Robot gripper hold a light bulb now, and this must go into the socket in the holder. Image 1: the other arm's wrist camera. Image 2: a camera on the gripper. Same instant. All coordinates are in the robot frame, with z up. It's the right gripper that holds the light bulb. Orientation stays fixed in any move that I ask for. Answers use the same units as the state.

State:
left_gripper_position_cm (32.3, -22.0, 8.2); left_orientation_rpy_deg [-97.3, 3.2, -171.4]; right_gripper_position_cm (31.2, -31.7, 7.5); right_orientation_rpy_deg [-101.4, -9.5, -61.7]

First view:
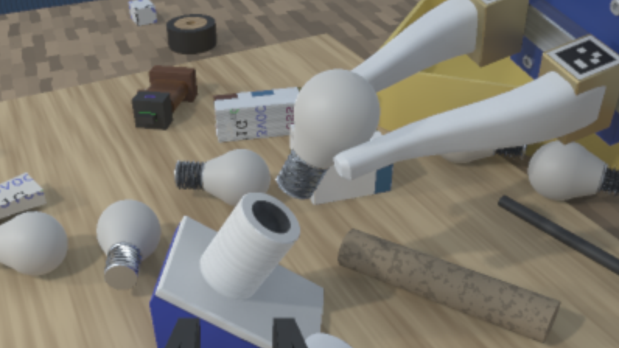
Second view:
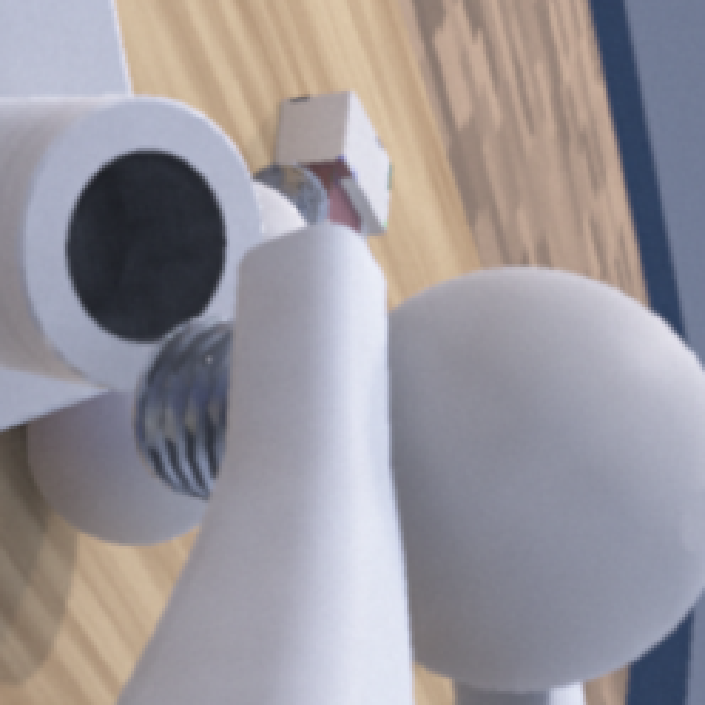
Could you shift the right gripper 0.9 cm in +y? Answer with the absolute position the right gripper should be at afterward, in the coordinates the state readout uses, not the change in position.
(31.2, -30.8, 7.5)
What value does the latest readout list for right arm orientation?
[-101.4, -9.5, -61.7]
